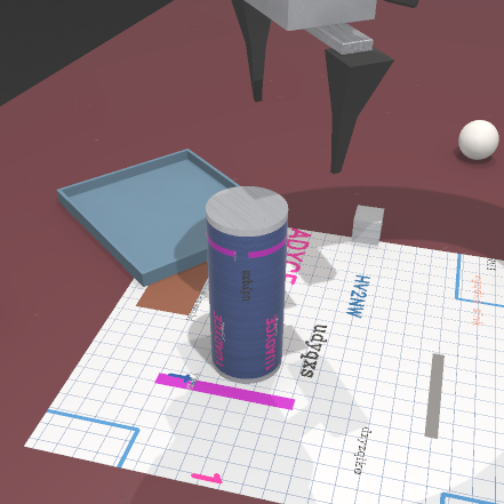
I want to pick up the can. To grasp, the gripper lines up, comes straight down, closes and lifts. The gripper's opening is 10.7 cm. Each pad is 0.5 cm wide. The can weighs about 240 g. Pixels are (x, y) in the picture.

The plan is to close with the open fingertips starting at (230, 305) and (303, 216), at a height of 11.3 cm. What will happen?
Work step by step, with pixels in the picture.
Way in: clear.
The fingers overlap it by 2.1 cm from their tips.
They only catch its edge, so the first finger pushes it aside.
Answer: A finger catches its edge, and pushes it aside.
